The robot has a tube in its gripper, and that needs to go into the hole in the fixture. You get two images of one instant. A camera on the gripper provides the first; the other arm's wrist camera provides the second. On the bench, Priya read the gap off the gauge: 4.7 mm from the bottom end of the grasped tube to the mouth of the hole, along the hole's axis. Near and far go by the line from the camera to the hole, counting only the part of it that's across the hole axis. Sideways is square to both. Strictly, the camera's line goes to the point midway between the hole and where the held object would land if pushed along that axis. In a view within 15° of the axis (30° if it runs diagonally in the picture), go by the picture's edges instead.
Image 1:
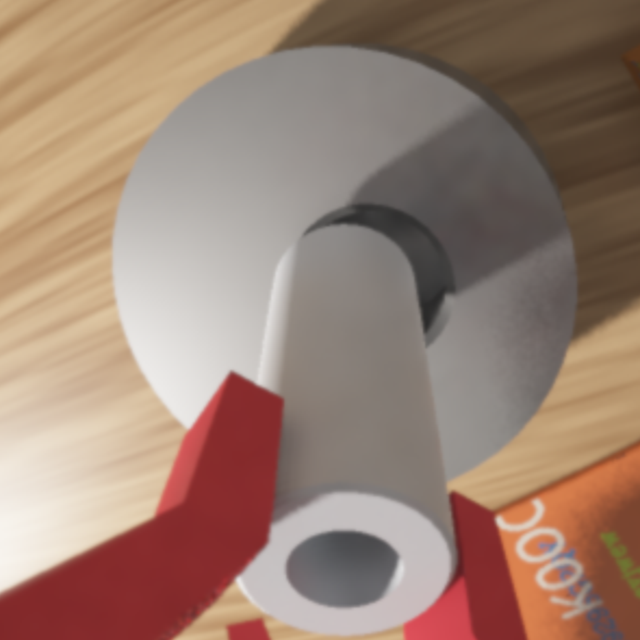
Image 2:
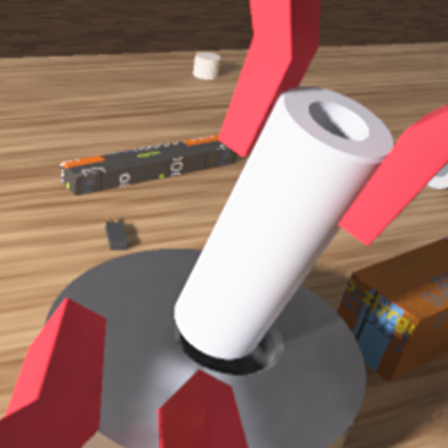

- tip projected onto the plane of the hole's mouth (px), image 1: [349, 282]
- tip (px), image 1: [344, 289]
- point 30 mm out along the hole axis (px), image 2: [247, 256]
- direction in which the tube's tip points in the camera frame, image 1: [0.00, -0.59, 0.81]
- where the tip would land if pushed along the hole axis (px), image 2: [215, 333]
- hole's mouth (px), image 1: [370, 287]
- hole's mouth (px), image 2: [228, 336]
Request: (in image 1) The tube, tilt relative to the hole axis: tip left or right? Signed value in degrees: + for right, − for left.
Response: -15
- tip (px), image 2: [217, 321]
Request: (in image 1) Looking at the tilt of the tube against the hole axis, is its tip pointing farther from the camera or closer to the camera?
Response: closer
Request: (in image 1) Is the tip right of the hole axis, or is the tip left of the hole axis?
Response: left
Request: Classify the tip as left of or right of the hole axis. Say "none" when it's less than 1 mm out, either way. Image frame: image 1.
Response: left
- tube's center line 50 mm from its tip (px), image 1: [344, 456]
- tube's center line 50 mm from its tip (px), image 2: [293, 196]
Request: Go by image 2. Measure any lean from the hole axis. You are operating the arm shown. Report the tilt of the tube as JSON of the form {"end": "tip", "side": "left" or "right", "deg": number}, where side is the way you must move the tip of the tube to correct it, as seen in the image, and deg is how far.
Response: {"end": "tip", "side": "right", "deg": 13}
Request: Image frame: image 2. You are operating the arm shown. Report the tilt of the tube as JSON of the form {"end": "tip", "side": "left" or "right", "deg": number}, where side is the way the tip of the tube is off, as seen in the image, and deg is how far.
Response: {"end": "tip", "side": "left", "deg": 13}
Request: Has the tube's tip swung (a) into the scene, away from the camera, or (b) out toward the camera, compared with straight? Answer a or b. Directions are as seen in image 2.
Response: a
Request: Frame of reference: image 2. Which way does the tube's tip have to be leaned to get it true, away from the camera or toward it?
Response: Toward
